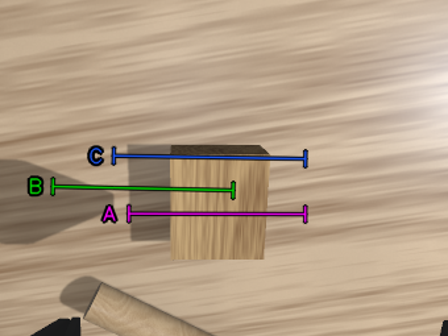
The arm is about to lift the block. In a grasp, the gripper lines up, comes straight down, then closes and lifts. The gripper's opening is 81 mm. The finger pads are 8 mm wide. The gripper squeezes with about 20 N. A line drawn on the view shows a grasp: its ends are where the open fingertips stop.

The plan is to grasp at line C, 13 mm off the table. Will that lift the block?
Yes
